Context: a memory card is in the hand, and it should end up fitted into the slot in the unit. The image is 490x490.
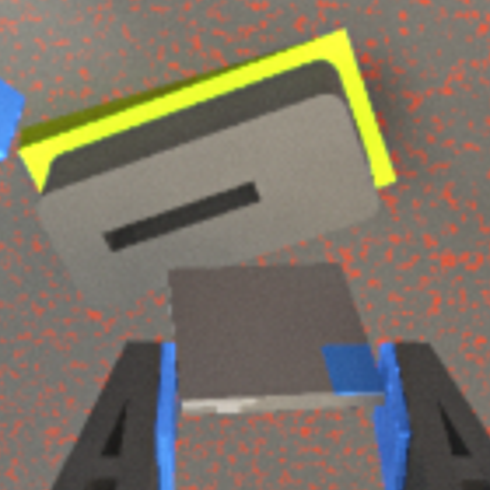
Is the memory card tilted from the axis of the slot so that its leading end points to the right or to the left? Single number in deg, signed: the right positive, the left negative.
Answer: -5.3
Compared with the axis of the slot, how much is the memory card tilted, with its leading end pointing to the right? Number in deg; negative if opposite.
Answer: -5.3
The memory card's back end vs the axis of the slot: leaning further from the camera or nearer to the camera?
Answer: nearer
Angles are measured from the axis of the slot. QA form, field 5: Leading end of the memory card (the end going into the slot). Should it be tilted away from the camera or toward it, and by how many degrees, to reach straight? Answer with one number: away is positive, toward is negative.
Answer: -2.5°
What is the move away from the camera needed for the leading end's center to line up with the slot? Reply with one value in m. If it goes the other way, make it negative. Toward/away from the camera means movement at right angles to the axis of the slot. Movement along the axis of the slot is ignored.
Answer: 0.0048
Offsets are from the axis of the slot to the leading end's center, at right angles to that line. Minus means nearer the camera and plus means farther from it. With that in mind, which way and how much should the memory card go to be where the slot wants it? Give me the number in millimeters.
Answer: +4.8 mm
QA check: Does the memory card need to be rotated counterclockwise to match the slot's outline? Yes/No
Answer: Yes
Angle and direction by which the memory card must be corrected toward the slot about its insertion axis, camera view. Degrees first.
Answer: 21.8° counterclockwise
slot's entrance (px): (181, 217)
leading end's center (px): (253, 271)
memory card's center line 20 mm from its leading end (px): (271, 348)
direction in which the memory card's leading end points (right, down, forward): [-0.09, -0.53, 0.85]
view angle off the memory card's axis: 29.3 degrees
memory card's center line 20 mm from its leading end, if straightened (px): (256, 354)
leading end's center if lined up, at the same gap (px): (174, 298)
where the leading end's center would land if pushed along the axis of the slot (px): (251, 192)
